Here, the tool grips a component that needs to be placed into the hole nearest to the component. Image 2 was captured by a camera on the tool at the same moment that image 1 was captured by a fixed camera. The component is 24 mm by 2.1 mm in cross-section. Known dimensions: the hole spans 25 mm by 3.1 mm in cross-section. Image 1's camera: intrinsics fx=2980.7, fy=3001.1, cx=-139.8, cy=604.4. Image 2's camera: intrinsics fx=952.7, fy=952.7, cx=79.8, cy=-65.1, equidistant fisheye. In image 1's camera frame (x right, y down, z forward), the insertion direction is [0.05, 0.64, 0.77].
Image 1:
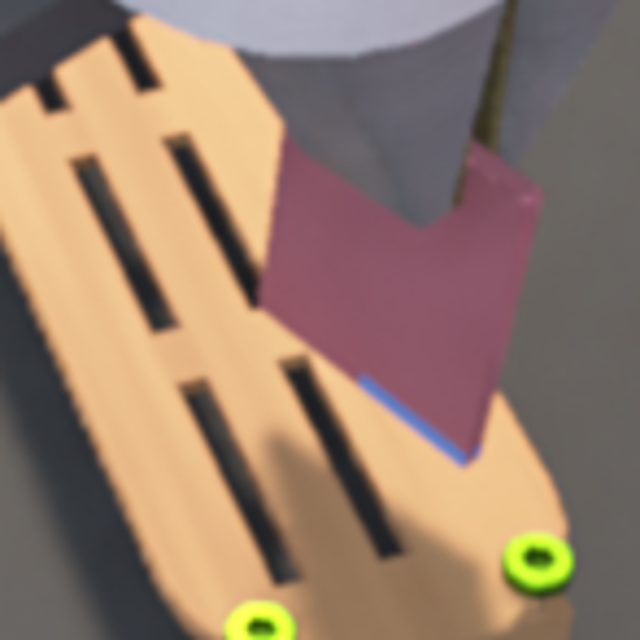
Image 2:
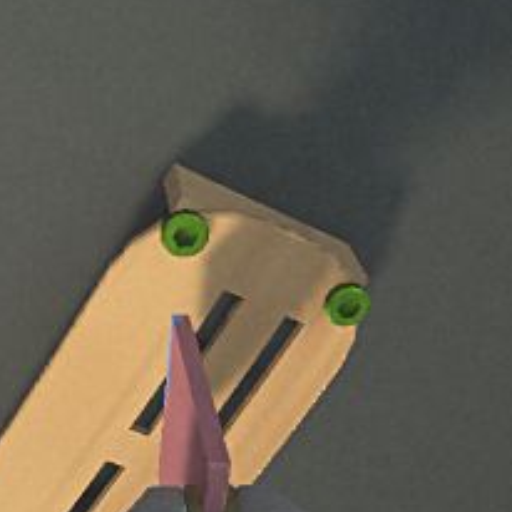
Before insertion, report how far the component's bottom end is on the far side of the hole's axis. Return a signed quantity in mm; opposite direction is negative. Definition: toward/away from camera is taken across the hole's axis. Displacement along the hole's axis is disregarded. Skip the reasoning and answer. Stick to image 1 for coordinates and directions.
1.7
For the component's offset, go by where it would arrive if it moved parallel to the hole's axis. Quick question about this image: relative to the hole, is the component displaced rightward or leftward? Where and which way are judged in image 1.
It's displaced rightward.
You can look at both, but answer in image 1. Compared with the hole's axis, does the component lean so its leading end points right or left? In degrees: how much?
3° left
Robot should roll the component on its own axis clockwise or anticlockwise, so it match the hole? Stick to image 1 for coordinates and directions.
clockwise
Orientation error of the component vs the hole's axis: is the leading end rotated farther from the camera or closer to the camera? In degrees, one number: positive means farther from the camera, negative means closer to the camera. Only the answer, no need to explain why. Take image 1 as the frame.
3
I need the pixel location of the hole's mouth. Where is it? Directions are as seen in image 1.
x=342, y=453
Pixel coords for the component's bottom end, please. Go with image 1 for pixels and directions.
x=366, y=382
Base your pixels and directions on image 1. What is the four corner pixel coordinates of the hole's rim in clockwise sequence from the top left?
x=274, y=359, x=306, y=351, x=414, y=553, x=379, y=562
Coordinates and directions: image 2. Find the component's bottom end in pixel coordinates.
x=173, y=397
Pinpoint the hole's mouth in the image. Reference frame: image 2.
x=185, y=367
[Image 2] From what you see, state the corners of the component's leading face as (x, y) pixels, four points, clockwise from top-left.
x=171, y=314, x=189, y=314, x=173, y=473, x=157, y=473
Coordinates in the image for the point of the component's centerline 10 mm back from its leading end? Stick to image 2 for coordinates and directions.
x=182, y=440
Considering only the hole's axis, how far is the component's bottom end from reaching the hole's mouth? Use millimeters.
7.3 mm
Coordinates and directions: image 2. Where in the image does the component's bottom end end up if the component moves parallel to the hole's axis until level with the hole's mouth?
x=168, y=366
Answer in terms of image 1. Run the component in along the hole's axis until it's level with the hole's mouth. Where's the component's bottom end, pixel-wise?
x=360, y=441
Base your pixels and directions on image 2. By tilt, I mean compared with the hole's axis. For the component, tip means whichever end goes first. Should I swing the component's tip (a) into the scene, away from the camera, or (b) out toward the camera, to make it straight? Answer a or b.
b
